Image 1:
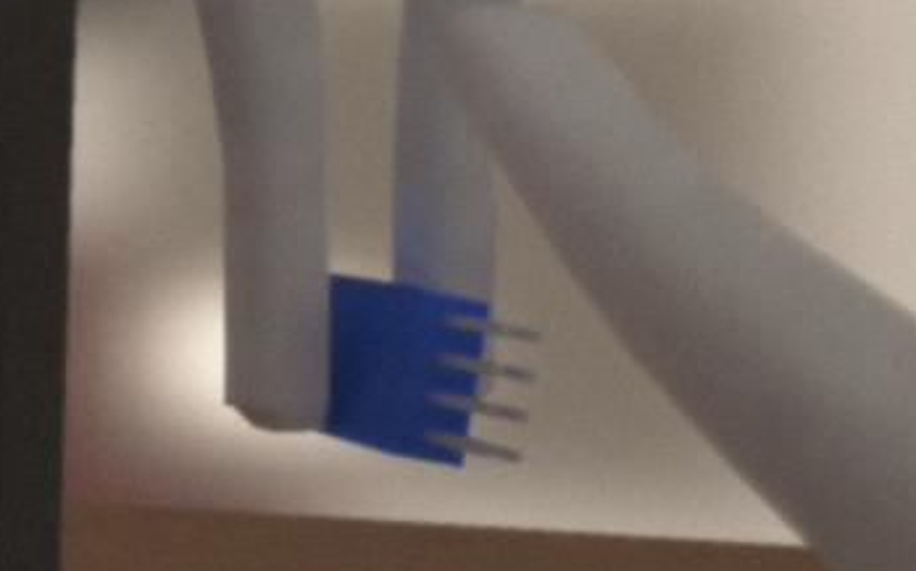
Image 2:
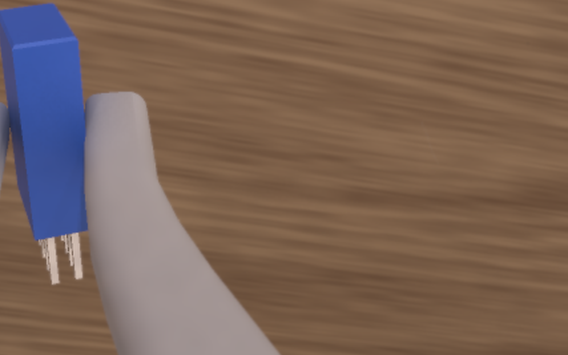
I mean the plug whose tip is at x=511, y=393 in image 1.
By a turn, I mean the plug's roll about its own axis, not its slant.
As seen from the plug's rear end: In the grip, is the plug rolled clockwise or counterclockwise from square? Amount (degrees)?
counterclockwise, 13°
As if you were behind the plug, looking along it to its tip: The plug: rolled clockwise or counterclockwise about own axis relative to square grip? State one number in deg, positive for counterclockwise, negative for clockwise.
13
